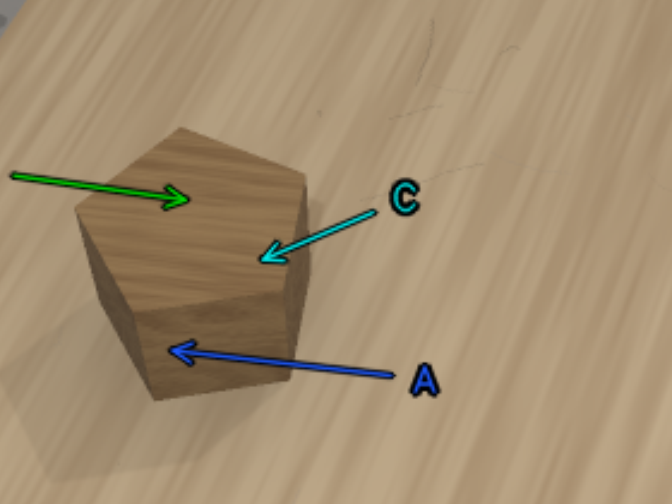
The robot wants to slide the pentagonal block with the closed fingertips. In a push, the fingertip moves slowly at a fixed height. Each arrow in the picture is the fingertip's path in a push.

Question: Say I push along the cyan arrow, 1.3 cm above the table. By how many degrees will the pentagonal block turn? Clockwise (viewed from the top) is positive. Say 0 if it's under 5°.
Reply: 0
